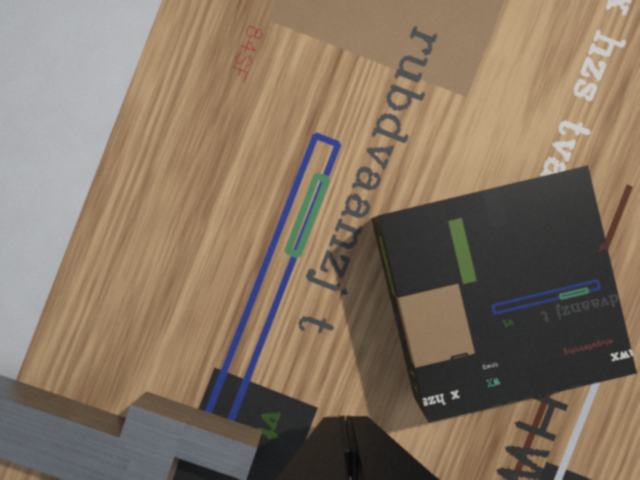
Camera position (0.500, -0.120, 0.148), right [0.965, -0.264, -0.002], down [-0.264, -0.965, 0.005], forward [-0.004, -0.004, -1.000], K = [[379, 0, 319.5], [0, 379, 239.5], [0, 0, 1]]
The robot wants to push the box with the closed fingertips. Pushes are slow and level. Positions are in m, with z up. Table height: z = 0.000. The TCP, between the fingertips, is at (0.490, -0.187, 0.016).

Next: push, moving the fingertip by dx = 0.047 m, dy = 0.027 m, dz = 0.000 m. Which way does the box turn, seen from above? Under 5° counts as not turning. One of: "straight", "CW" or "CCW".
straight

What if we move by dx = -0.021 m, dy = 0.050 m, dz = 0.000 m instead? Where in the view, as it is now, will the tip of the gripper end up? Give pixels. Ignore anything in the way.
(249, 304)

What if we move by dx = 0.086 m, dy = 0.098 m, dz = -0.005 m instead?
(503, 95)
